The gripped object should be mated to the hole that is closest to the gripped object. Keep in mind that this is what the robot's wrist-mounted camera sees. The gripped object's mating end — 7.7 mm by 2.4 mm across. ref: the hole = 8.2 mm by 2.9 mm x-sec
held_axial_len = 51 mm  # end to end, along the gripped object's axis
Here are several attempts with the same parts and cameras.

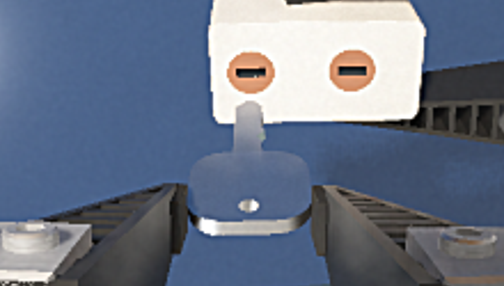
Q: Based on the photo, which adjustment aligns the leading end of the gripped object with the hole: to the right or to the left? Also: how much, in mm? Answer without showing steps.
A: 0.1 mm right
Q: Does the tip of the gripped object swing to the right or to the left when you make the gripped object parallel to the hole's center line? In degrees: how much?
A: 0 deg
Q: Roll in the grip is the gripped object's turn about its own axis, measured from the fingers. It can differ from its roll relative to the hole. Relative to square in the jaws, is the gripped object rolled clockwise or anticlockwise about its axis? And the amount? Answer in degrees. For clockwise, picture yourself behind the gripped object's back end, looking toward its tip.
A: 3 deg anticlockwise
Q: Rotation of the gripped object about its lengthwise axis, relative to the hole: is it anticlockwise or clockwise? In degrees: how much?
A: 0 deg
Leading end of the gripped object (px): (250, 105)
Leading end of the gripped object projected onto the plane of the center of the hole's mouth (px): (250, 72)

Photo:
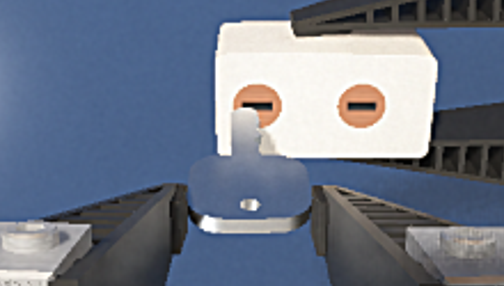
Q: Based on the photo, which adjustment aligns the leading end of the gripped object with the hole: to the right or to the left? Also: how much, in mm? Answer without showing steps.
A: 3.1 mm right
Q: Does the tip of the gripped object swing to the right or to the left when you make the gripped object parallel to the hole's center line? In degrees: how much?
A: 2 deg right
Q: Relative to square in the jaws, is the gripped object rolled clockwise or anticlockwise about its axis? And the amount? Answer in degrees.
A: 0 deg
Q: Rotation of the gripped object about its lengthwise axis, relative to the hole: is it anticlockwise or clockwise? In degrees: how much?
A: 1 deg clockwise
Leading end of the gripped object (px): (245, 111)
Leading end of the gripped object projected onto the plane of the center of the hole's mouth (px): (245, 97)

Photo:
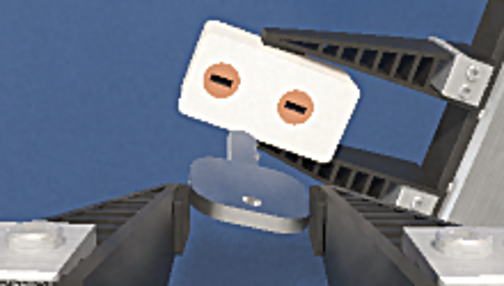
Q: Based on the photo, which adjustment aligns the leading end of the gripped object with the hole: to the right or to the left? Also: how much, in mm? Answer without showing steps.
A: 5.2 mm left
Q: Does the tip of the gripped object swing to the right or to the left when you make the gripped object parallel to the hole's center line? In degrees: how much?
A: 0 deg
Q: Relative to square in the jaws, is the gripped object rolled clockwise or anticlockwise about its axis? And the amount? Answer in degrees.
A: 14 deg clockwise
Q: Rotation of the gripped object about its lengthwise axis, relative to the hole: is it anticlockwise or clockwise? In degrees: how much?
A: 7 deg anticlockwise
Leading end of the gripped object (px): (242, 134)
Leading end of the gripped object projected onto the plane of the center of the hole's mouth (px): (235, 71)

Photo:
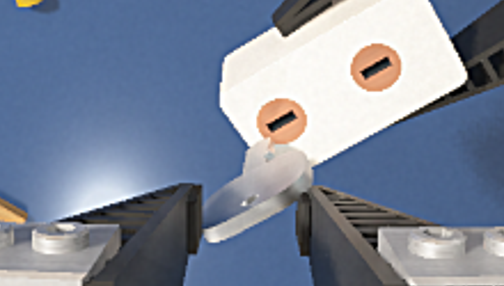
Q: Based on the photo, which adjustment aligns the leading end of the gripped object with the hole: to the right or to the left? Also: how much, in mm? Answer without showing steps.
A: 5.5 mm right
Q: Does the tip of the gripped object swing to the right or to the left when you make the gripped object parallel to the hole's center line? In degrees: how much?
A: 2 deg left
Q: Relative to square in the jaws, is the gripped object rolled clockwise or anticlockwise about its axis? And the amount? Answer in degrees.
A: 31 deg anticlockwise
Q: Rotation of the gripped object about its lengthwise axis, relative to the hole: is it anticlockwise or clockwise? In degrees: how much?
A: 2 deg clockwise
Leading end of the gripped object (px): (262, 144)
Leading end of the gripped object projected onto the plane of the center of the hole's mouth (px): (262, 139)
